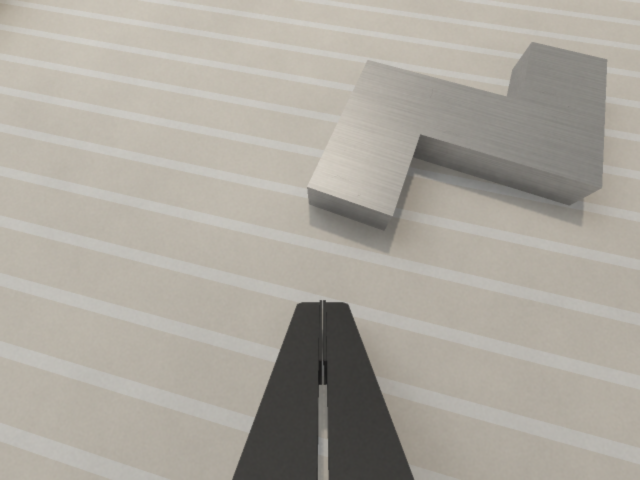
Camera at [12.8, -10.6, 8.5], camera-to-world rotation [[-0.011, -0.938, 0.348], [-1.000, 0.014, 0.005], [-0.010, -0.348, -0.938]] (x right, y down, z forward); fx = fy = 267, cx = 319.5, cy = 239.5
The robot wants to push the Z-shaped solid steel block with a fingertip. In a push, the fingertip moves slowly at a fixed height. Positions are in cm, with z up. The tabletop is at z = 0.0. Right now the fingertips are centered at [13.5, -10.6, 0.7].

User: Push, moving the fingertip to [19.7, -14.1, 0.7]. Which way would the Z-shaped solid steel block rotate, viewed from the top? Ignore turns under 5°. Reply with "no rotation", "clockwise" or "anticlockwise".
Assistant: clockwise
